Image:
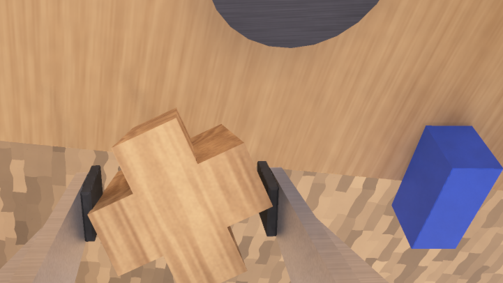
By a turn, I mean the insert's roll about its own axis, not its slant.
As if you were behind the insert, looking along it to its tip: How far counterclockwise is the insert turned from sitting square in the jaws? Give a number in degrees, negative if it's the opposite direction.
+23
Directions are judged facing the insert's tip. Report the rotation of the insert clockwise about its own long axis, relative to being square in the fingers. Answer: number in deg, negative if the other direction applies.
+23
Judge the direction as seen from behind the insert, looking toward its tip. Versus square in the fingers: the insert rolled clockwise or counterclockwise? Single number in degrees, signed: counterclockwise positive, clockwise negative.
+23
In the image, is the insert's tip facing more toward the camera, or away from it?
Away
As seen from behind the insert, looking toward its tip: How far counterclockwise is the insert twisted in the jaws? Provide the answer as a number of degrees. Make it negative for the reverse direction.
+23
